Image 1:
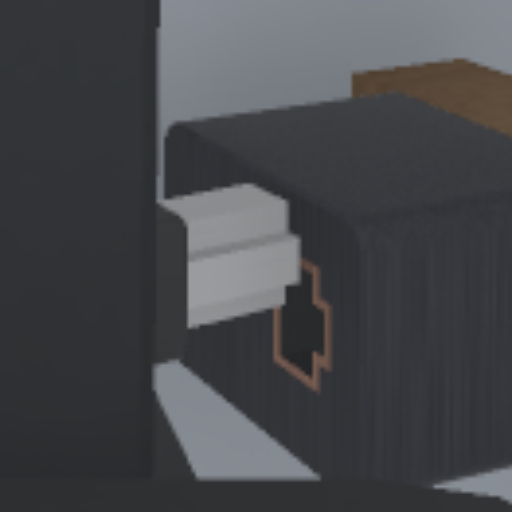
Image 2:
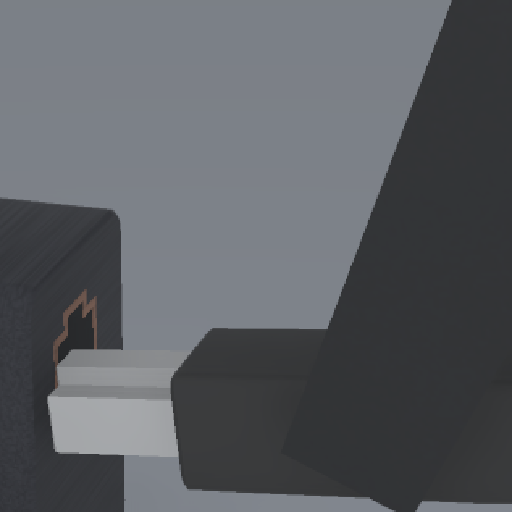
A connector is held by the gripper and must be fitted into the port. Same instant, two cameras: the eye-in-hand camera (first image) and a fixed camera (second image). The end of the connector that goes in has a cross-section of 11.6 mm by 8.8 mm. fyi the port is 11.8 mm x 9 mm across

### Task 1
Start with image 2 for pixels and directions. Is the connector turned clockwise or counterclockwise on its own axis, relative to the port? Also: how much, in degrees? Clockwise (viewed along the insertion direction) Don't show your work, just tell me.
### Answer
clockwise, 1 degree
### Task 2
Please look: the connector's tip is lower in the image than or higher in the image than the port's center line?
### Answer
lower
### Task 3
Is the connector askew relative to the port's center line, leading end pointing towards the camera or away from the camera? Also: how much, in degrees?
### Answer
away, 4 degrees
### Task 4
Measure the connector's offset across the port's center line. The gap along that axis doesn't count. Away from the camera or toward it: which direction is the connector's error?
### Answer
Toward the camera.
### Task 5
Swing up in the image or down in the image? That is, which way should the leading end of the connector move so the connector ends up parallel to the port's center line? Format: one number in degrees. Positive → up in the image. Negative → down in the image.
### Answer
6
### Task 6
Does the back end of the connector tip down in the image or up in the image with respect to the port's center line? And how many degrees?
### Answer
up, 6 degrees
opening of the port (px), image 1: [295, 315]
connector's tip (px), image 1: [268, 243]
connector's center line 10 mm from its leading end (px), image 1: [192, 259]
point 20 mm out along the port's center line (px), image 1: [128, 346]
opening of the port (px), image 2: [76, 353]
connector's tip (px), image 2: [69, 403]
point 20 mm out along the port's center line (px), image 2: [243, 376]
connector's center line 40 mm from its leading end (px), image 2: [425, 413]
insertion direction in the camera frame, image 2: [-0.93, -0.08, 0.35]
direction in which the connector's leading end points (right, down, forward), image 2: [-0.92, 0.03, 0.39]
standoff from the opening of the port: 1.9 mm
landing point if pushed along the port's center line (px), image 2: [53, 401]
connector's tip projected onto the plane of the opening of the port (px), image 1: [283, 240]
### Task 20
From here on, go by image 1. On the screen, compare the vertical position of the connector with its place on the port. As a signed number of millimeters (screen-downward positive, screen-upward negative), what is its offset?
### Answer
-8.0 mm
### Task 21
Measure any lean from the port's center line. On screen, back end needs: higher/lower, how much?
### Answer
Higher, 2°
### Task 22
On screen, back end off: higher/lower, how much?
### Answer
Lower, 2°
